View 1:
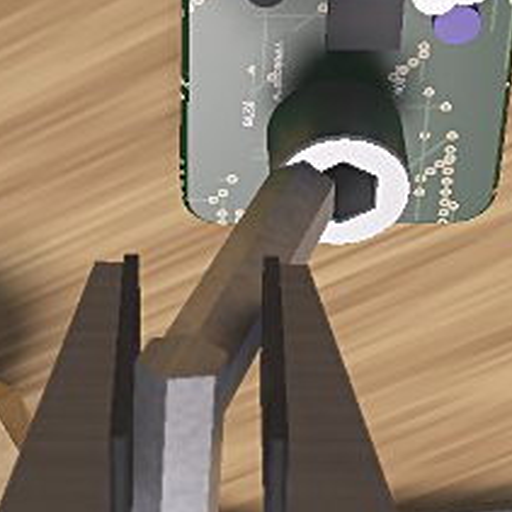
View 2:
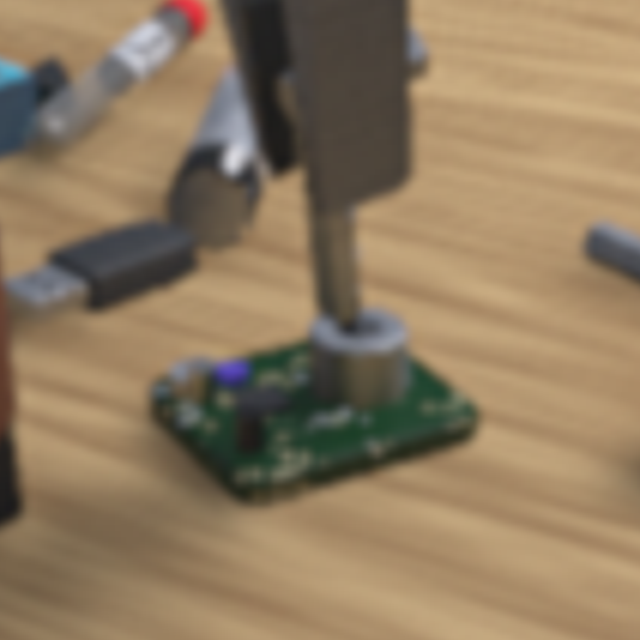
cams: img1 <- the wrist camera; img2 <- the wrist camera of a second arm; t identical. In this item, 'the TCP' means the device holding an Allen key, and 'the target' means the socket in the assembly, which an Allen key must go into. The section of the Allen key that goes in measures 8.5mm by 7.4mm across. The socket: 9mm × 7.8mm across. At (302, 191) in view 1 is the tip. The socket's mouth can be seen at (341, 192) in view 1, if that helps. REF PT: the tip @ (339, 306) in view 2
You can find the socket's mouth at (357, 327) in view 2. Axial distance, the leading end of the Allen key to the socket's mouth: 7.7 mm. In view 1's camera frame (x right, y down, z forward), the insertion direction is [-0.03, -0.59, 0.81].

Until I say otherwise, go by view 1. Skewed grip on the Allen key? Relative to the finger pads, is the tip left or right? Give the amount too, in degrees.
16° right
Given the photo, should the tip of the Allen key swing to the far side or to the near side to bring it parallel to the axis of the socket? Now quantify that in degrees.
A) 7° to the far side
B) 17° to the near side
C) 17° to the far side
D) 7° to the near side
B
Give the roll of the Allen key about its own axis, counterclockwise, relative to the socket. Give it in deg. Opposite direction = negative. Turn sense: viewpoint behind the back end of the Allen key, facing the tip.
0
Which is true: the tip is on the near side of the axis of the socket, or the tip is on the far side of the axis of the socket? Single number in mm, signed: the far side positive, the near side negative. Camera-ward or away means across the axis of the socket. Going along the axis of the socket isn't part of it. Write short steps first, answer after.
View 1: tip at (302, 191), socket at (341, 192)
View 2: tip at (339, 306), socket at (357, 327)
Let g be the gap along the axis, d the offset away from view 1's camera, and s the offset to the right in view 1
s ≈ -4.4 mm
In view 1 it looks -0.6 mm out along the axis: 0.64 g + 0.76 d + 0.01 s = -0.6
In view 2 it looks -3.0 mm across the axis (right is positive): 0.79 d - 0.62 s = -3.0
Solving: g = 7.7 mm, d = -7.3 mm
Final answer: -7.3
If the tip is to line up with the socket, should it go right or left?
right
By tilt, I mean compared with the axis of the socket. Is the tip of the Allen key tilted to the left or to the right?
The tip is tilted to the right.
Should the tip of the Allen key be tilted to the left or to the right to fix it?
The tip should be tilted to the left.
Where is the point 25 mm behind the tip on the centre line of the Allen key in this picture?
(242, 292)
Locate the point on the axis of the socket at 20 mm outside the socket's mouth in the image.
(356, 311)
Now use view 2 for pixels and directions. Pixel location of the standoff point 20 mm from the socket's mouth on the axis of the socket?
(357, 216)
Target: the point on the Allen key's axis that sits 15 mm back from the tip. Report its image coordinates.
(333, 243)
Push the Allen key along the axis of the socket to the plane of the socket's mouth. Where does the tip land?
(339, 348)
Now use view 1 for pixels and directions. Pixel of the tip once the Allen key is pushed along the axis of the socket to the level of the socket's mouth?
(298, 148)
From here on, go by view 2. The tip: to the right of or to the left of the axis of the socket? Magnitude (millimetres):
3.0 mm left
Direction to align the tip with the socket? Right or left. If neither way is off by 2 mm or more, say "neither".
right
